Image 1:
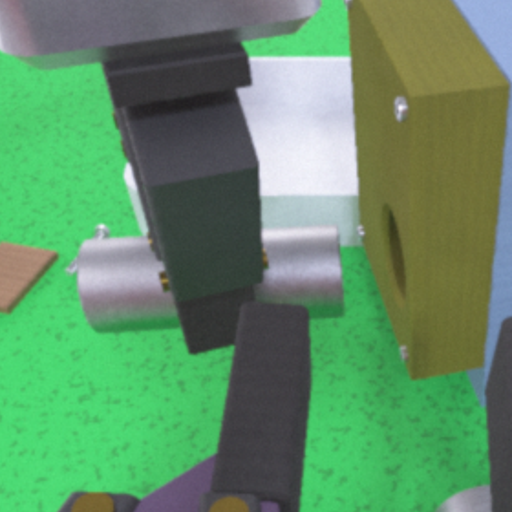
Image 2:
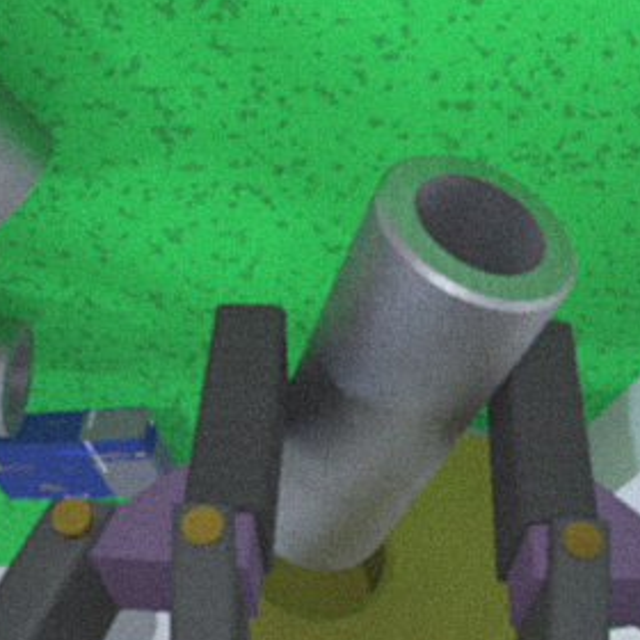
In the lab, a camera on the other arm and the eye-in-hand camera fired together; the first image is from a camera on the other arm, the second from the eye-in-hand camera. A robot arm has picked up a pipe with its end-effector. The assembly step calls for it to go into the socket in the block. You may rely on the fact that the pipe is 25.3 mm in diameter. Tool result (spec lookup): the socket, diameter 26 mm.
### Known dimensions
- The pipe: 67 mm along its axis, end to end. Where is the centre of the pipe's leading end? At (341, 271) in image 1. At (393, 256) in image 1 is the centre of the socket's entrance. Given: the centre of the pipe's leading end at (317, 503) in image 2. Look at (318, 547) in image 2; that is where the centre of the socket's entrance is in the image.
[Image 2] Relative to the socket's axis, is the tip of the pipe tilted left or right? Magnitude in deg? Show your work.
Tip at (317, 503)
50 mm back along its center line: (426, 316)
If it were straight, that would be at (364, 308)
The difference has a component of 62.2 px right
At about 7.94 px/mm, that's 62.2 / 7.94 = 7.8 mm
Its back end leans asin(7.8 / 50) = 9° that way, so its tip points left
Final answer: Left, 9 degrees
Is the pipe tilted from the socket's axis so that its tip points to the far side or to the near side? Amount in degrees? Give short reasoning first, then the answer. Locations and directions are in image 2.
If it were straight, the pipe would be seen about 30° from end-on
It's seen about 33° from end-on
Its back end leans 33 - 30 = 3° to the far side, so its tip points to the near side
Final answer: Near side, 3 degrees
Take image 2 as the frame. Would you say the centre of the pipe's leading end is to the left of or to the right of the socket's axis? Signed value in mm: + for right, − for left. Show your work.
Tip at (317, 503), socket at (318, 547)
Gap along the axis ≈ 15.2 mm
Pushed straight in, it lands at (308, 542)
Its miss has a component of 10.4 px left
Scale that way ≈ 5.38 px/mm
Offset = 10.4 / 5.38 = 1.9 mm
Final answer: -1.9
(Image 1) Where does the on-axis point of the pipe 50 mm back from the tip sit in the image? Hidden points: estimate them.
(156, 283)
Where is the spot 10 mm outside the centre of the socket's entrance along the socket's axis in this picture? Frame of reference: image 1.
(358, 261)
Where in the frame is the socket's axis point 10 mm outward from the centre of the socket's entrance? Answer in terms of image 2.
(324, 522)
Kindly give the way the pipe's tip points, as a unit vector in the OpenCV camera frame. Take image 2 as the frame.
[-0.36, 0.56, 0.75]
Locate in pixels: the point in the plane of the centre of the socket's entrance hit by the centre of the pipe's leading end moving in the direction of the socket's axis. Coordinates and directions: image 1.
(394, 262)
